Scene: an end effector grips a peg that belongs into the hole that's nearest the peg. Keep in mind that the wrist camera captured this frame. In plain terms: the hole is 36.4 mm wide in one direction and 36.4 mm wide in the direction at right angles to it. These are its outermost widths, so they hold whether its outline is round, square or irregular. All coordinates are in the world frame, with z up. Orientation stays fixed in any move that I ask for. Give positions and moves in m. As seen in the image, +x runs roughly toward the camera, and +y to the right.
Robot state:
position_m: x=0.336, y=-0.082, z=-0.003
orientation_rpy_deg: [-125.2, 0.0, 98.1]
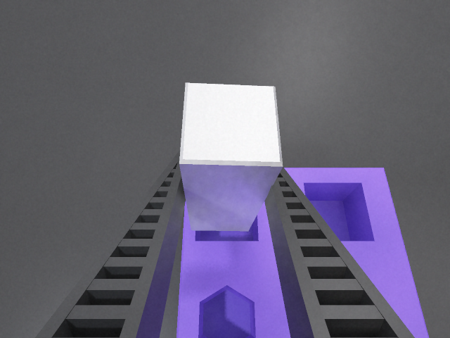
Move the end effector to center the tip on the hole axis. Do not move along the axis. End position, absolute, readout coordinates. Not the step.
x=0.337, y=-0.078, z=-0.003
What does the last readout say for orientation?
[-125.2, 0.0, 98.1]
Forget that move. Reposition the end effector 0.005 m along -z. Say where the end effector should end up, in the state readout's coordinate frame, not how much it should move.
x=0.336, y=-0.082, z=-0.008
